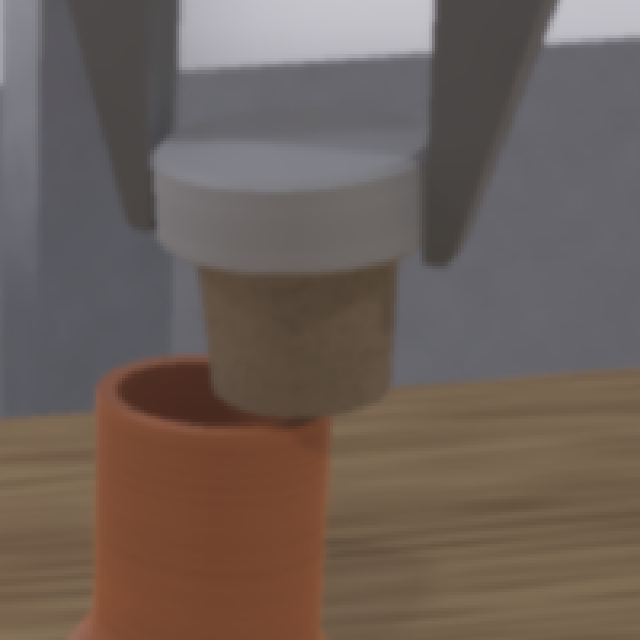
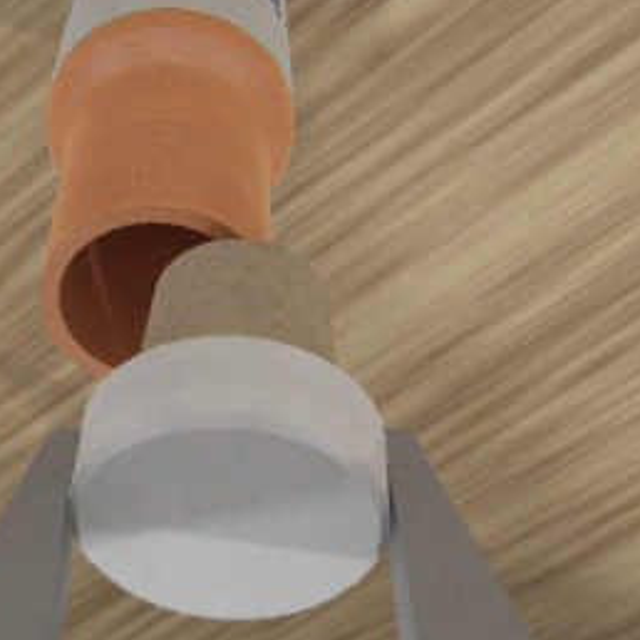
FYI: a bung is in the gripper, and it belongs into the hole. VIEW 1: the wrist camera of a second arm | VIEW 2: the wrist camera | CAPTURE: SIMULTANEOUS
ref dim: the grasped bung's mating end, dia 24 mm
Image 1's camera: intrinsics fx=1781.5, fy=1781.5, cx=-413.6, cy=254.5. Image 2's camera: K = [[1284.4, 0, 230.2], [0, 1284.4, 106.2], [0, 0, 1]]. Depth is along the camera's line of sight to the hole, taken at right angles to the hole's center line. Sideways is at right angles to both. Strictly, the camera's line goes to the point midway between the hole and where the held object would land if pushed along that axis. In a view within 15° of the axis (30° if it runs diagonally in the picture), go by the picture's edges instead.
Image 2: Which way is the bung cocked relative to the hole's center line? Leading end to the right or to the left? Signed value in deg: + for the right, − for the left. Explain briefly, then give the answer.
Leading end at [241, 304]
30 mm back along its center line: [229, 504]
If it were straight, that would be at [243, 487]
The difference has a component of 13.1 px to the left
At about 9.51 px/mm, that's 13.1 / 9.51 = 1.4 mm
Its tail end leans asin(1.4 / 30) = 3° that way, so its leading end points to the right
=> 3

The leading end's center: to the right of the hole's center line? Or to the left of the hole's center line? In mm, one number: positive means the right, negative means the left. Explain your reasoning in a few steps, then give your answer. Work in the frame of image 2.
Leading end at [241, 304], hole at [156, 302]
Gap along the axis ≈ 2.8 mm
Pushed straight in, it lands at [241, 290]
Its miss has a component of 84.5 px to the right
Scale that way ≈ 7.88 px/mm
Offset = 84.5 / 7.88 = 10.7 mm
=> 10.7

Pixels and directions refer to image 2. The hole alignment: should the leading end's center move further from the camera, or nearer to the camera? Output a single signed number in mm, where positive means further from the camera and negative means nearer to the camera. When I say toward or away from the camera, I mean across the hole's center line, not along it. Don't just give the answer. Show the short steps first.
Image 2: leading end at [241, 304], hole at [156, 302]
Image 1: leading end at [300, 382], hole at [212, 392]
Let g be the gap along the axis, d the offset away from image 2's camera, and s the offset to the right in image 2
s ≈ 10.7 mm
In image 2 it looks -0.5 mm out along the axis: 0.63 g + 0.78 d - 0.04 s = -0.5
In image 1 it looks 2.0 mm out along the axis: 0.94 g - 0.33 d - 0.13 s = 2.0
Solving: g = 2.8 mm, d = -2.3 mm
=> 2.3

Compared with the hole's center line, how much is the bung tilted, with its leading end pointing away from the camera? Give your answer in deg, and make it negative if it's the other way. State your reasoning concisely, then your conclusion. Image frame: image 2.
Leading end at [241, 304]
30 mm back along its center line: [229, 504]
If it were straight, that would be at [243, 487]
The difference has a component of 18.6 px further from the camera
At about 6.78 px/mm, that's 18.6 / 6.78 = 2.7 mm
Its tail end leans asin(2.7 / 30) = 5° that way, so its leading end points nearer to the camera
=> -5
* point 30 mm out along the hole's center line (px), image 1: [219, 177]
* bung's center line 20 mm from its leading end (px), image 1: [294, 239]
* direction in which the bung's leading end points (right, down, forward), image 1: [0.16, 0.94, 0.31]
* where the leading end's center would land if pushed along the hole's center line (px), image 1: [299, 402]

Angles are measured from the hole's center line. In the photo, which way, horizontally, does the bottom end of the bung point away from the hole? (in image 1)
Right

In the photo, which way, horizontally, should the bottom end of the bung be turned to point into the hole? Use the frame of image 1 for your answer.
Left

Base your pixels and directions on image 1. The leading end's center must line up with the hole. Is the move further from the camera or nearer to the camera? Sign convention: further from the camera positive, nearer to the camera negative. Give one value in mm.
1.6
